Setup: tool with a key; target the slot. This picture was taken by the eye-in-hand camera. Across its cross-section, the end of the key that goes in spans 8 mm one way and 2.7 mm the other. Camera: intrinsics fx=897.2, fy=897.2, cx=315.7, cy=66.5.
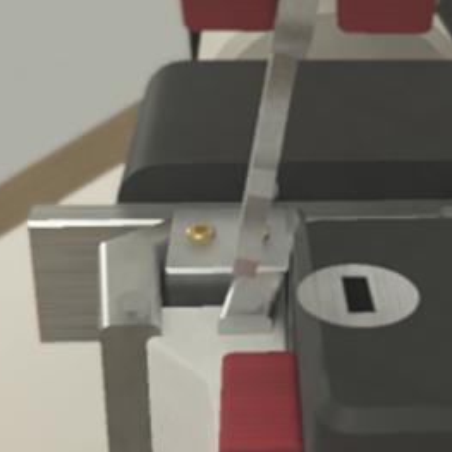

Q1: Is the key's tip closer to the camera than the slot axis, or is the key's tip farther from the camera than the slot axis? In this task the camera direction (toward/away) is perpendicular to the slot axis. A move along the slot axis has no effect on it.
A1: closer
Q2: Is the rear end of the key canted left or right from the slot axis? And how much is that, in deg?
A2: right, 9.8 degrees
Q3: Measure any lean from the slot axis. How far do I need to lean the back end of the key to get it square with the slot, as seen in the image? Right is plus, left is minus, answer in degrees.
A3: -9.8°
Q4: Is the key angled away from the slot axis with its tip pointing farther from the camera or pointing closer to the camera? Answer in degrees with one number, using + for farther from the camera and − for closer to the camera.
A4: -1.0
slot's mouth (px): (357, 294)
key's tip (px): (243, 271)
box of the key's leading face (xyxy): [231, 264, 255, 278]
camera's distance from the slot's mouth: 10.7 cm
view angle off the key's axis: 62.5 degrees
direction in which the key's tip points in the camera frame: [-0.19, 0.95, 0.24]
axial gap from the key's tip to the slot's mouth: 3 mm
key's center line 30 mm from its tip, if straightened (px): (243, 11)
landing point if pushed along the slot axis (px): (243, 297)
